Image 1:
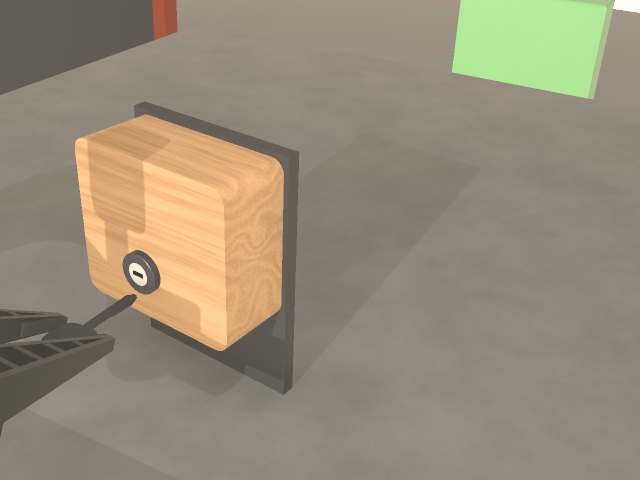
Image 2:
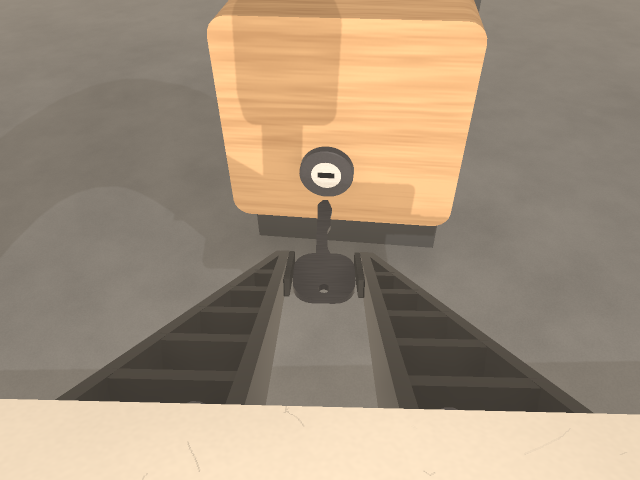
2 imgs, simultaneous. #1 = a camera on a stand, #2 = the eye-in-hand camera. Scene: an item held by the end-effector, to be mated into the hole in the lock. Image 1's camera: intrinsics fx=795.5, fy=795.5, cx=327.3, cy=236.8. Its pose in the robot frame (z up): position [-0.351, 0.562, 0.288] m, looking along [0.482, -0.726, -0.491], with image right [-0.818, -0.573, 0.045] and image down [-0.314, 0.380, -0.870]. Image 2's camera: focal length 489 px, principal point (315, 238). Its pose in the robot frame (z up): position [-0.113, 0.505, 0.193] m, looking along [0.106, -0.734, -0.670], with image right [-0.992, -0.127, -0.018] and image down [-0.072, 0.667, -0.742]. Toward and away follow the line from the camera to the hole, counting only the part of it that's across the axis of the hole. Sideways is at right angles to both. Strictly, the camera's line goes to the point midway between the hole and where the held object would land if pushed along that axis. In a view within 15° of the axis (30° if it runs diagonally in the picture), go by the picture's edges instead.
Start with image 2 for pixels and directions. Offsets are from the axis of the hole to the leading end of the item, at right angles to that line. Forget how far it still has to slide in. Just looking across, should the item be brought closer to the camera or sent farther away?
closer

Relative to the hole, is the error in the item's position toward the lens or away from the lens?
Away from the lens

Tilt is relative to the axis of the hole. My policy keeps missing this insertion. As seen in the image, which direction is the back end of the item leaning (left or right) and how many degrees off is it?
Right, 6 degrees

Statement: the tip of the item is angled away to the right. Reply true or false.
false

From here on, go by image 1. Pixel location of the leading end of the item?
(135, 296)

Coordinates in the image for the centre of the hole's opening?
(138, 274)

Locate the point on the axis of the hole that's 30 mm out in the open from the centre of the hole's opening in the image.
(89, 301)

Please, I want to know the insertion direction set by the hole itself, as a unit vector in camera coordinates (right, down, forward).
[0.57, -0.38, 0.73]

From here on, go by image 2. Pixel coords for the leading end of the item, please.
(325, 201)

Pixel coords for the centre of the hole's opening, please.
(326, 175)

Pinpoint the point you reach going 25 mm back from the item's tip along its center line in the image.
(324, 241)

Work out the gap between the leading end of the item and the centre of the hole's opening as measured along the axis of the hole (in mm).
3

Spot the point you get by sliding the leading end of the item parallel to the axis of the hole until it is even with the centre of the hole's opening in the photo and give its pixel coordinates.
(326, 197)

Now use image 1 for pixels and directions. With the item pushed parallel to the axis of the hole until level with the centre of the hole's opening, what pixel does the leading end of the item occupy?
(139, 293)

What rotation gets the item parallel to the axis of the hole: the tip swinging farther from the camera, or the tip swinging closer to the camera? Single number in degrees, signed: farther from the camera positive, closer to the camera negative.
-4
